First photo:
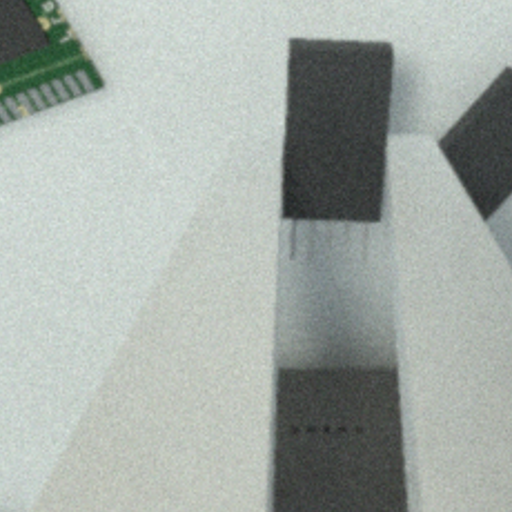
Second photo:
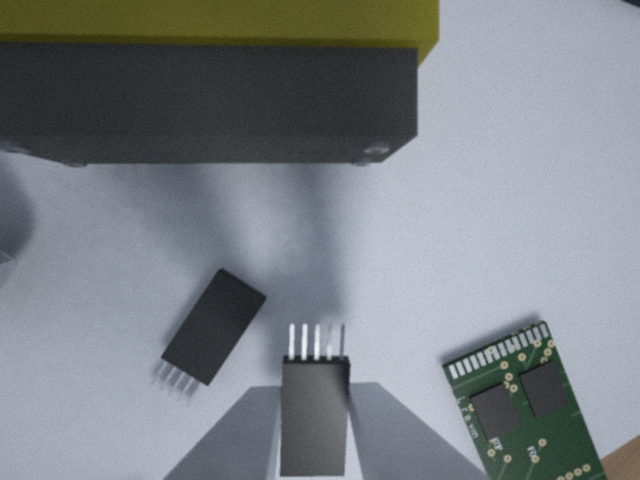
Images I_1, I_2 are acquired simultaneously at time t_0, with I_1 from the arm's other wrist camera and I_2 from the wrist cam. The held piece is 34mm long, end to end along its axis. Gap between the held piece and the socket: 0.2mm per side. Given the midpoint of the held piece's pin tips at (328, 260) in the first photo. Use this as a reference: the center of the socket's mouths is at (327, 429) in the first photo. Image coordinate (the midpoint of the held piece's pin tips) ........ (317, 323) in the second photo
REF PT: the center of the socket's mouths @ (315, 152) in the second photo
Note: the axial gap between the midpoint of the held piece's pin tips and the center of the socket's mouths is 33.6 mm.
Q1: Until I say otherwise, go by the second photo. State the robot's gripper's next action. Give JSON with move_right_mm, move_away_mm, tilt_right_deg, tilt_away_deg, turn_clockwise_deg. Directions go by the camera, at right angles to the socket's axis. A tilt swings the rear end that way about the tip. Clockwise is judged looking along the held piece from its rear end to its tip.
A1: {"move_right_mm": 0.0, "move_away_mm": -0.9, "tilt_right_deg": 3, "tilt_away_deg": -6, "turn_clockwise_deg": 0}
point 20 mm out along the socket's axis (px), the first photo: (327, 335)
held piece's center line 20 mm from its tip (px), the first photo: (335, 136)
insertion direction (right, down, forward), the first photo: [0.00, 0.85, 0.53]
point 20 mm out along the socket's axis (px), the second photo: (317, 256)
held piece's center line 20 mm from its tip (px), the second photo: (314, 414)
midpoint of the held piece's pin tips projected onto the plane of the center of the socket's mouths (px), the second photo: (315, 153)
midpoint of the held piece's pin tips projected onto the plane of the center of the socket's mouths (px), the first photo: (327, 424)

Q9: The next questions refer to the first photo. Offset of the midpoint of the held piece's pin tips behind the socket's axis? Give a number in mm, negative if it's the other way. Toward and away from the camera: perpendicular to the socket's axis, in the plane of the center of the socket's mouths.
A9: +0.9

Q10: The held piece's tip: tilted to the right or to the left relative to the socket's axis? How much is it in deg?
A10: 2.5 degrees left

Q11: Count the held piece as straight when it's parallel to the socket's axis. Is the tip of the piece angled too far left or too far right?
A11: Too far left
